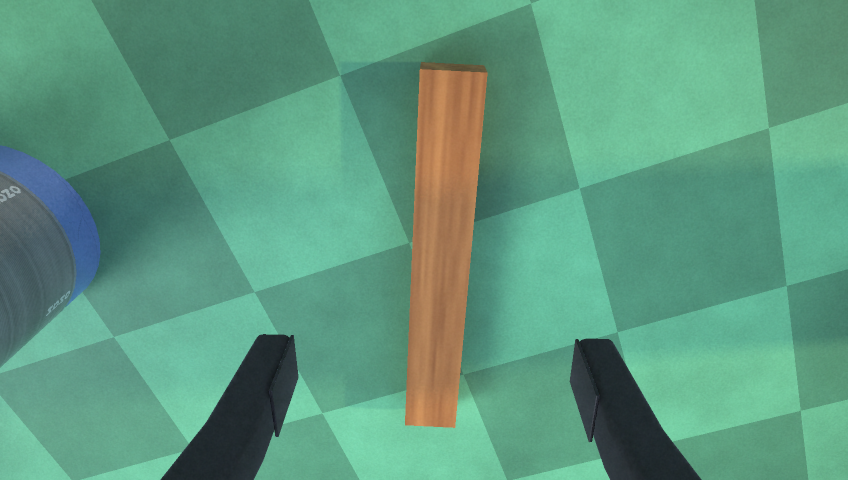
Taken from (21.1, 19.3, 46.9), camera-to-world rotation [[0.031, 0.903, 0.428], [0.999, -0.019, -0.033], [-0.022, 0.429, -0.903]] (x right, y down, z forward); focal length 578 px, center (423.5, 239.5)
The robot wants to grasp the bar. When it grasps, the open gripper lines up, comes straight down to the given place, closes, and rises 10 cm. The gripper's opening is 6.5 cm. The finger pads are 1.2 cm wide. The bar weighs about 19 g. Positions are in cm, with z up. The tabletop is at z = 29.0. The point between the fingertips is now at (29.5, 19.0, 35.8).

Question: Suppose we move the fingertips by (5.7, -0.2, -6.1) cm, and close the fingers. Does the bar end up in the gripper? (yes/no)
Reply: yes

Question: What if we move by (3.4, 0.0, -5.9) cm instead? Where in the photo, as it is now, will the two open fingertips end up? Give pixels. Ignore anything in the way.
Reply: (345, 333) and (529, 336)

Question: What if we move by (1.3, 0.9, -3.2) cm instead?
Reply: (356, 326) and (577, 329)
